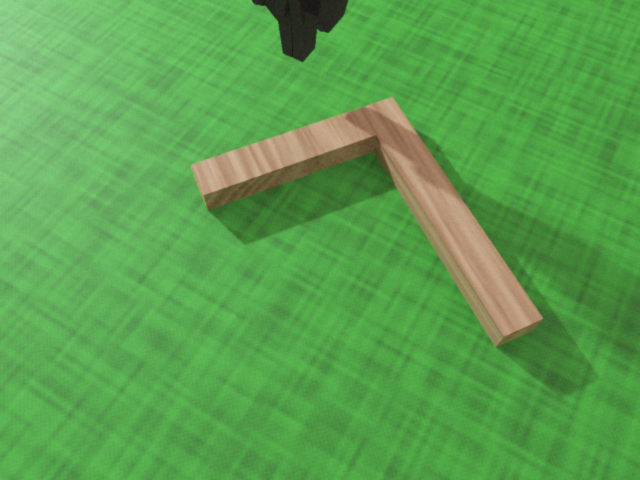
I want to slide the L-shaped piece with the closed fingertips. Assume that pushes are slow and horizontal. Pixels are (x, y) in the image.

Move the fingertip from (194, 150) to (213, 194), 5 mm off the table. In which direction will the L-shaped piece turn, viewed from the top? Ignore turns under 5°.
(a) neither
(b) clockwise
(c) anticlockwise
c
